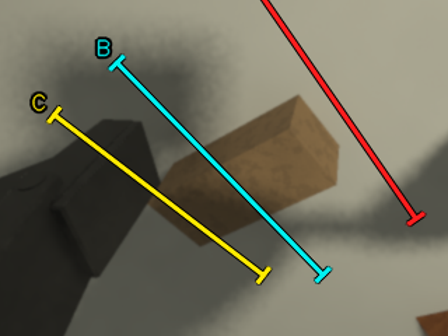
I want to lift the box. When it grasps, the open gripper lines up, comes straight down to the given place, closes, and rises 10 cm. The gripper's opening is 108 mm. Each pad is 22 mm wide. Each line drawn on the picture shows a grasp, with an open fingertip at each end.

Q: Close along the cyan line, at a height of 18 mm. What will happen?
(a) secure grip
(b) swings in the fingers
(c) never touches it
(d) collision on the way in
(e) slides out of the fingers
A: a
